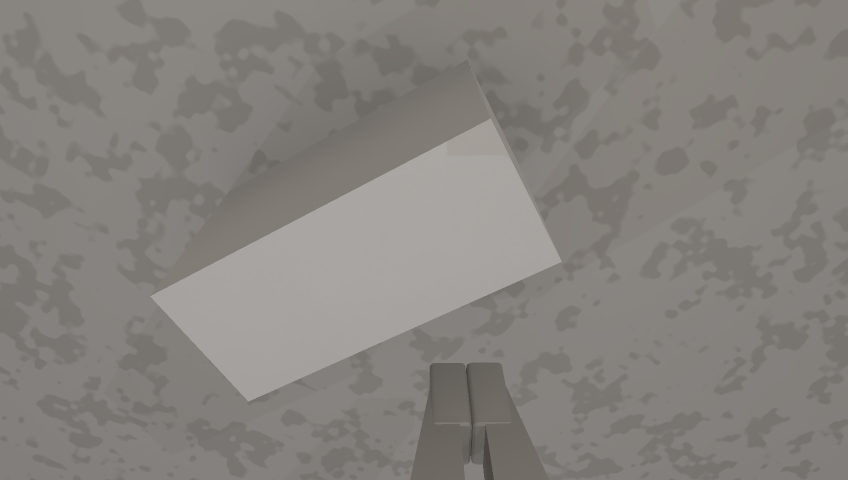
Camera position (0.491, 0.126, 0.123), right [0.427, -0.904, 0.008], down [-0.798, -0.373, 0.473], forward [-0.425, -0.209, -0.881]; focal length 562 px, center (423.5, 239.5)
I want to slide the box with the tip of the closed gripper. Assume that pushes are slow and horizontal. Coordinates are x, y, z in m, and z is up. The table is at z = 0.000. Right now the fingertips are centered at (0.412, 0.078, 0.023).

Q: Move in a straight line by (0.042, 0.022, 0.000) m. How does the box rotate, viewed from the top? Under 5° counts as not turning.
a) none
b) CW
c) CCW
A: c

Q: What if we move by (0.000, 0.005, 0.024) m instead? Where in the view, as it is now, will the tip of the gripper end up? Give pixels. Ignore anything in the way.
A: (449, 459)

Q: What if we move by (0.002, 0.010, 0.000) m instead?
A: (428, 361)
